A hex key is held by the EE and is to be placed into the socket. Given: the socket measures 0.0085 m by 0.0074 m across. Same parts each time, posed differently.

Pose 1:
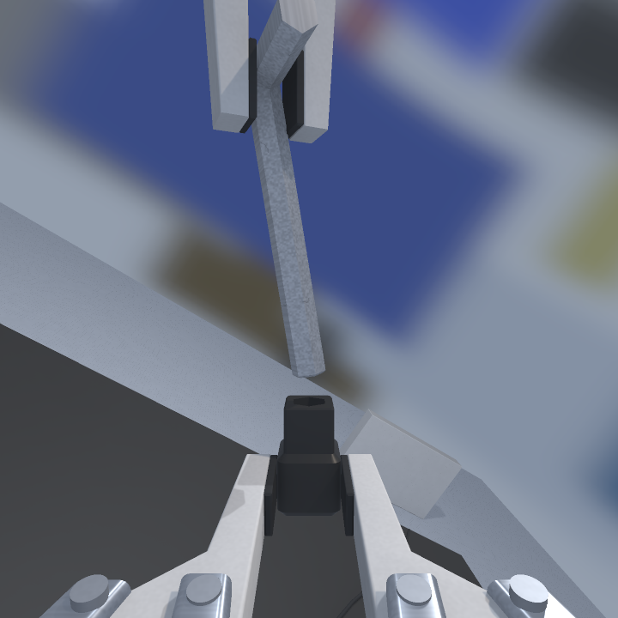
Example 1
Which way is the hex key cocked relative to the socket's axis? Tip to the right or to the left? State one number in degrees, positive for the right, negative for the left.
9.2

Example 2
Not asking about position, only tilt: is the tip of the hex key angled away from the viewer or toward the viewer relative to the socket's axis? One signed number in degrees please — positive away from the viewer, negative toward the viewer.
0.3

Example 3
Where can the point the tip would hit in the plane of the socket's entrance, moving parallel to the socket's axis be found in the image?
(309, 406)

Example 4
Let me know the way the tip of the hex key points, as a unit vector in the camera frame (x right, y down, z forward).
[0.16, 0.99, 0.04]

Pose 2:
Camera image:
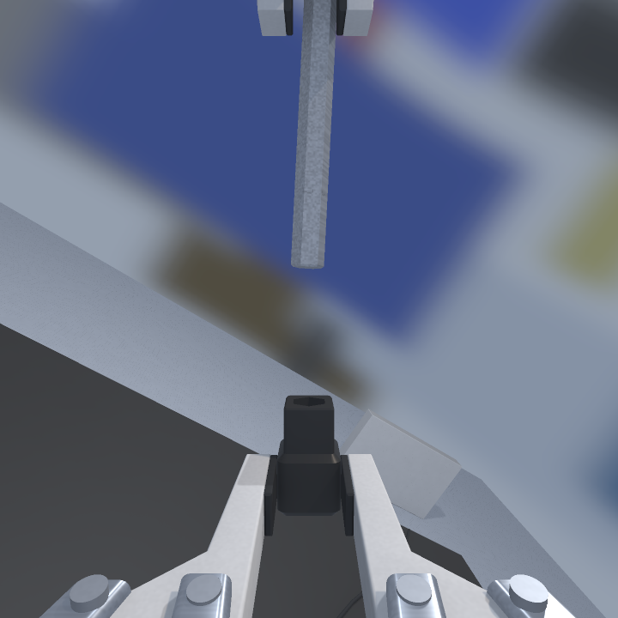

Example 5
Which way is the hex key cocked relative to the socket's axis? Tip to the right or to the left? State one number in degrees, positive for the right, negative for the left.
-2.9

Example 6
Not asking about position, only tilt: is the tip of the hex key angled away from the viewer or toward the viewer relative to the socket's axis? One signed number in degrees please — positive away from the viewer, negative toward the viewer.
-1.7

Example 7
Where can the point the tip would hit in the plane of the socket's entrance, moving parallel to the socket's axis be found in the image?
(307, 402)

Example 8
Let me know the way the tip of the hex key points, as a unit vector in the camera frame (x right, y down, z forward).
[-0.05, 1.00, 0.01]

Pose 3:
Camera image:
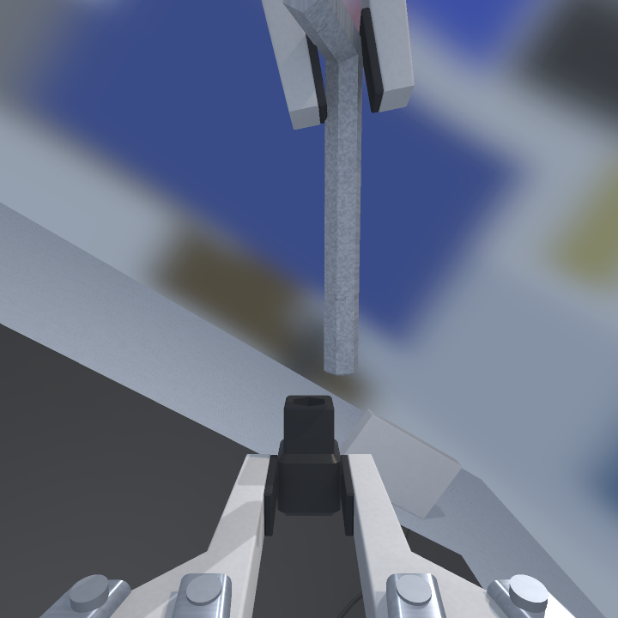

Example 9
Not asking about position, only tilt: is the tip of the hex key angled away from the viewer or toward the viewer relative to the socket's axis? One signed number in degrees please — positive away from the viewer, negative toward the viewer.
6.0

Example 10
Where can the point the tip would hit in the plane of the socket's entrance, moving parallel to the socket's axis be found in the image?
(340, 408)

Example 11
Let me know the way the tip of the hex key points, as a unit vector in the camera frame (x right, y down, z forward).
[0.00, 0.99, 0.14]

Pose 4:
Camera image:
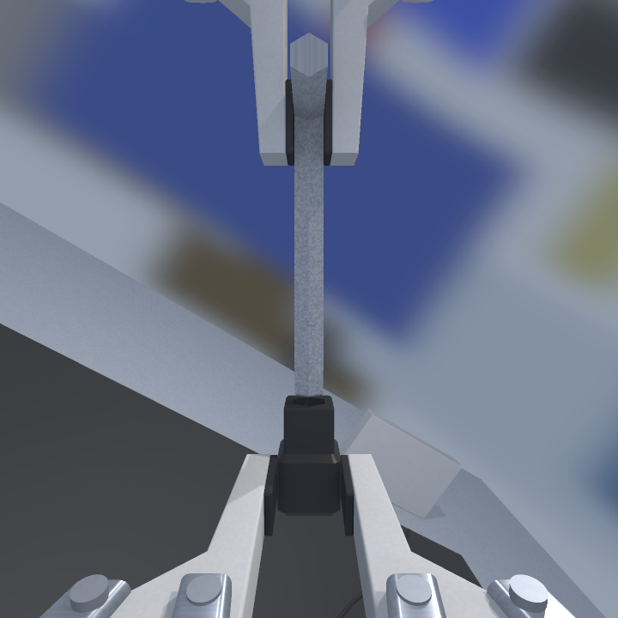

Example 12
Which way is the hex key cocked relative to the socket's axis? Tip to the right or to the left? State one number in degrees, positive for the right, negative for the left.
0.0

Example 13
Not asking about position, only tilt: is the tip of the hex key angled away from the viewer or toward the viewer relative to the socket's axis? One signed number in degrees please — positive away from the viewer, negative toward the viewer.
0.0

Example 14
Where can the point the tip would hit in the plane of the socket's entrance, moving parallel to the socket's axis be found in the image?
(308, 401)

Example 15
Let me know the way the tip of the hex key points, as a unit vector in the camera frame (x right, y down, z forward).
[0.00, 1.00, 0.04]

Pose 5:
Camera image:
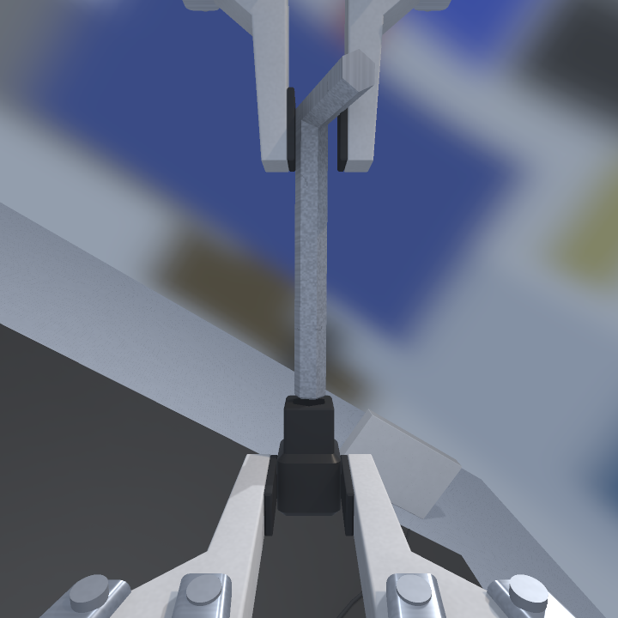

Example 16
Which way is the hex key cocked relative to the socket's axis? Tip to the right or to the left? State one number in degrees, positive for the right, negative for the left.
-0.4

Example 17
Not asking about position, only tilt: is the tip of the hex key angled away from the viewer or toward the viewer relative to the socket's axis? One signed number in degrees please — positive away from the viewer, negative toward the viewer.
0.6

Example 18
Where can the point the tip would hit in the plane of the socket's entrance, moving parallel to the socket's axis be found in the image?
(309, 399)

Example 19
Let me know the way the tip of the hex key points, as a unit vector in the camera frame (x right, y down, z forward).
[-0.01, 1.00, 0.05]

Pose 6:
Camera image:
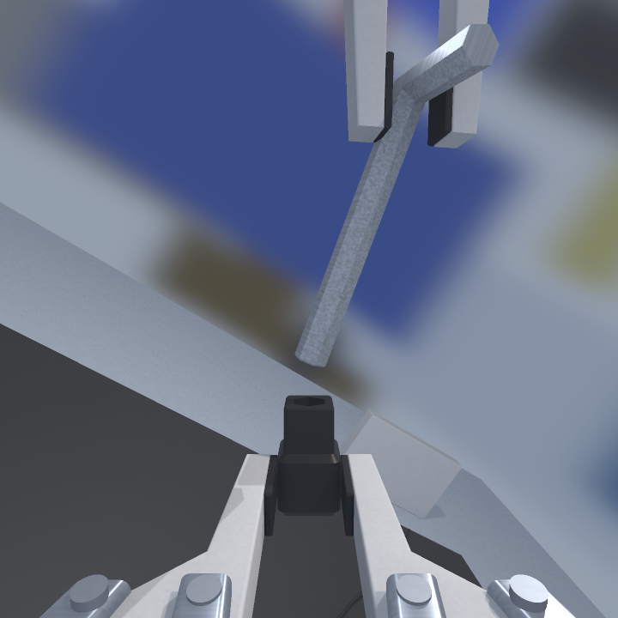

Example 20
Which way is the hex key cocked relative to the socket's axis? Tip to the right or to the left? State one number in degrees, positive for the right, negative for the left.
-20.6

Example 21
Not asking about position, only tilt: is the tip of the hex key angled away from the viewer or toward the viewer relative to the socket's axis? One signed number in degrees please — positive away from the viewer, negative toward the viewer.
-0.3

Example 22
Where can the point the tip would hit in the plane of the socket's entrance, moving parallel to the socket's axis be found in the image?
(309, 404)

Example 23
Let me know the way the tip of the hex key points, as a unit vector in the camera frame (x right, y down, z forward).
[-0.35, 0.94, 0.03]

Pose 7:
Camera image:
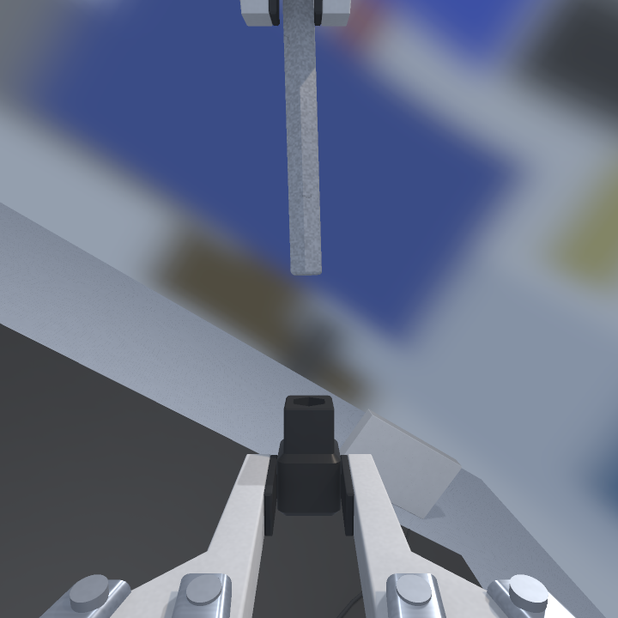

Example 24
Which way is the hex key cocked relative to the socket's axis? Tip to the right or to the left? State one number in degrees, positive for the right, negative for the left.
1.7

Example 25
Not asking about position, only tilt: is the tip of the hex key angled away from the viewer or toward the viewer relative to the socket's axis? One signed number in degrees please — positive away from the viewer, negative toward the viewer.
-1.2

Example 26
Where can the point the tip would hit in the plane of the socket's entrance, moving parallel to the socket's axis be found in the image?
(306, 407)

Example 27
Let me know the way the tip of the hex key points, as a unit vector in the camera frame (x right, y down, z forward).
[0.03, 1.00, 0.02]

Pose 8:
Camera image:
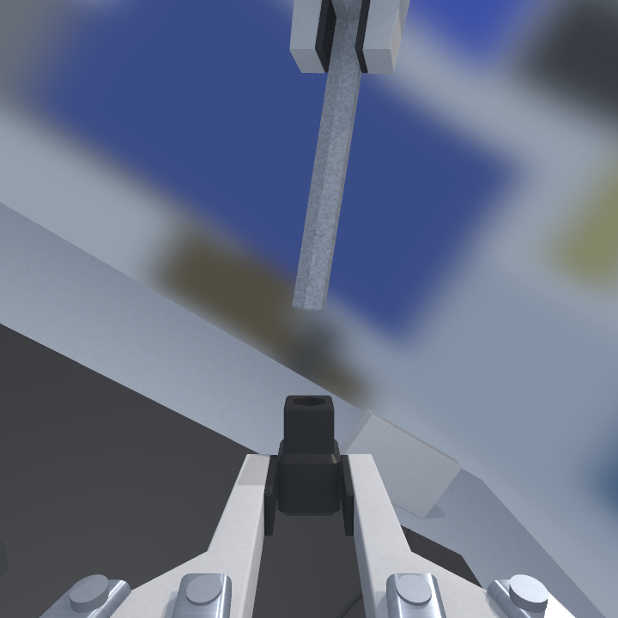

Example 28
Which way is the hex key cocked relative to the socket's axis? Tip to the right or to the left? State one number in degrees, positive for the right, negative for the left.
-8.8

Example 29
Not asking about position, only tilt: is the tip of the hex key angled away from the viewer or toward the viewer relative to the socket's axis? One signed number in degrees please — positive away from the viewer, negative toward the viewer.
0.0

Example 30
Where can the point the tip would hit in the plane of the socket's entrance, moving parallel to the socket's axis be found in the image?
(308, 405)

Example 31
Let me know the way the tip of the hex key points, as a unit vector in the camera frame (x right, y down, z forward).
[-0.15, 0.99, 0.04]
